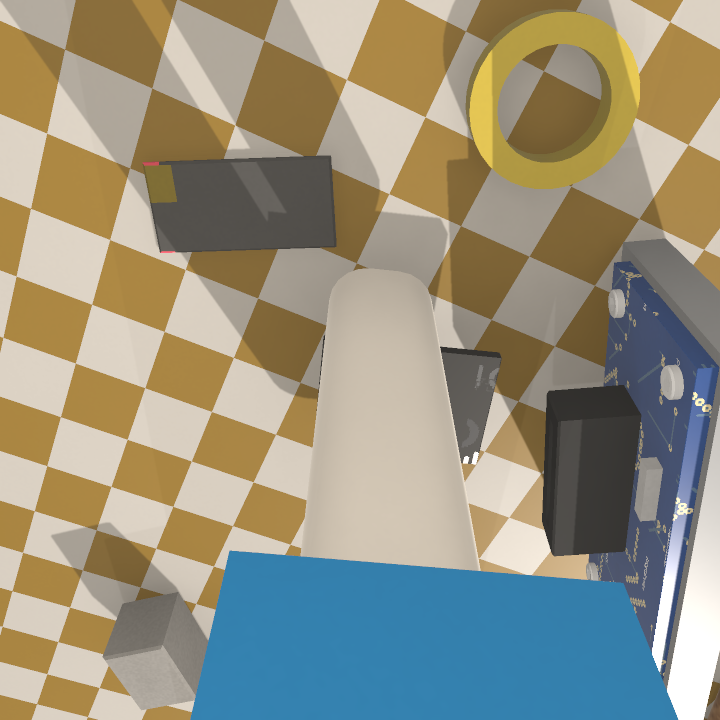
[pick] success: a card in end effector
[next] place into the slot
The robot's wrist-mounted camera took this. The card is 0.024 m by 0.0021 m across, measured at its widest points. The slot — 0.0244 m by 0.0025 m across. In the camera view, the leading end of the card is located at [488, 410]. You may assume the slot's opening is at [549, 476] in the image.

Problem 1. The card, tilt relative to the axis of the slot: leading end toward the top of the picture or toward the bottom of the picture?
Down
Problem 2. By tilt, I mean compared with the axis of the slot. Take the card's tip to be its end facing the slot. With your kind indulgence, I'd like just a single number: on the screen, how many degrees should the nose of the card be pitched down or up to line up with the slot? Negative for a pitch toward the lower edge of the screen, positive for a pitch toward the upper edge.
+9°
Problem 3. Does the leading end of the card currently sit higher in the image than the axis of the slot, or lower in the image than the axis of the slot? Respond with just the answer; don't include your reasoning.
Higher
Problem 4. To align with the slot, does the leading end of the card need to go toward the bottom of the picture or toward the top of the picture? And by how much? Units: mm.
Down, 12.9 mm
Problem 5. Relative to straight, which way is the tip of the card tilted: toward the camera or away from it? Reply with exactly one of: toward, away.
away
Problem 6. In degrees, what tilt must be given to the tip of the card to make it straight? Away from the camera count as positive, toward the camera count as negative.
-7°
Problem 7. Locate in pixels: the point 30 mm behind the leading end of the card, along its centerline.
[328, 395]
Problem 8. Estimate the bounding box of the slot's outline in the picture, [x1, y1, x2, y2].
[545, 418, 553, 529]
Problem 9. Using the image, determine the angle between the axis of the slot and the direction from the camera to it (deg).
79 deg
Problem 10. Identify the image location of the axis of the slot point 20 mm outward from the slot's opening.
[441, 484]
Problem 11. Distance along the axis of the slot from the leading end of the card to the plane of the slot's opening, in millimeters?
10.2 mm
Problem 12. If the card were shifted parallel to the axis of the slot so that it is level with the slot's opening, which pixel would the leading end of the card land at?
[542, 406]
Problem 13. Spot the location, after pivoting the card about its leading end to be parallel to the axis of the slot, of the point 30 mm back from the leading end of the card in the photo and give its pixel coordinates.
[329, 423]
